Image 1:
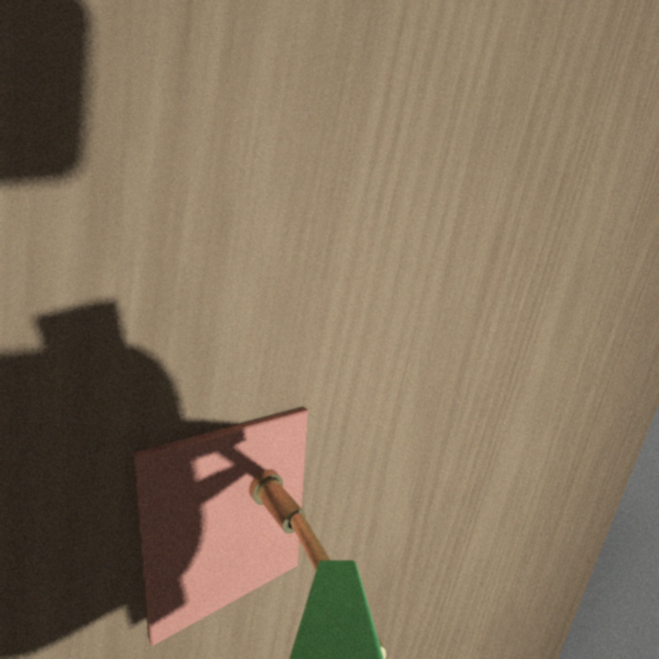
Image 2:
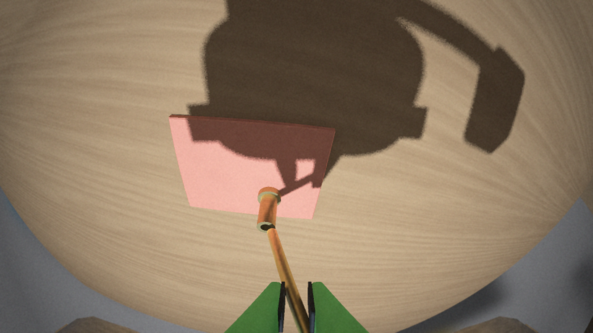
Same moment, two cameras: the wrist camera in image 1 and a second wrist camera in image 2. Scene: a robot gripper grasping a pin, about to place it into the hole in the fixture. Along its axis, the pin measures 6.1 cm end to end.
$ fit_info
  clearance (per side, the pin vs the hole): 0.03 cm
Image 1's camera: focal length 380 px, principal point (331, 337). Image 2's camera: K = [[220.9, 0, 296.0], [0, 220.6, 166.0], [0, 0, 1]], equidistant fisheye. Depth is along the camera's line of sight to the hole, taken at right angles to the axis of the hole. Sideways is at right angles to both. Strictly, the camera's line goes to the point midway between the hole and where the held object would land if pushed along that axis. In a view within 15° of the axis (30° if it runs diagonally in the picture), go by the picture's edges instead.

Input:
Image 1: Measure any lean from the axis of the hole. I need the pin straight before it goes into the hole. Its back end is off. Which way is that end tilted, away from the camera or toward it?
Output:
Toward the camera.
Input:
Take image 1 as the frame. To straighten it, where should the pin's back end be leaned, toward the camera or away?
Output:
It should be leaned away from the camera.
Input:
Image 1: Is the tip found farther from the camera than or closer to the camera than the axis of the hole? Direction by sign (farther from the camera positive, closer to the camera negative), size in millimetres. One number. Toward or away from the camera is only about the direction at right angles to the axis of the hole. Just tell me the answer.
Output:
-3.2
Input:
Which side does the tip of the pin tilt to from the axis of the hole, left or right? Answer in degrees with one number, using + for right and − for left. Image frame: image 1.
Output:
5.4
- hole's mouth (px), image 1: (294, 521)
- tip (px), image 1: (297, 520)
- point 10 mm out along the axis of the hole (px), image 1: (309, 539)
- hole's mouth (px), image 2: (265, 227)
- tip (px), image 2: (271, 231)
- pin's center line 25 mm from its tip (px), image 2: (282, 266)
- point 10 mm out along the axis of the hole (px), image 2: (264, 243)
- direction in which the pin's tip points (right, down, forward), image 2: [-0.28, -0.39, 0.88]
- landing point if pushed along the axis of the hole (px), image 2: (272, 227)
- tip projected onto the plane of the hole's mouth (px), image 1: (293, 515)
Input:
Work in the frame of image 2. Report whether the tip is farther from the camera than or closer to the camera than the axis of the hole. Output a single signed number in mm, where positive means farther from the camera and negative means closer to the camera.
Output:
-0.8
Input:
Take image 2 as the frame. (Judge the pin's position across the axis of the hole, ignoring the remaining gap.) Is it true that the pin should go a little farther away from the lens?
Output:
Yes
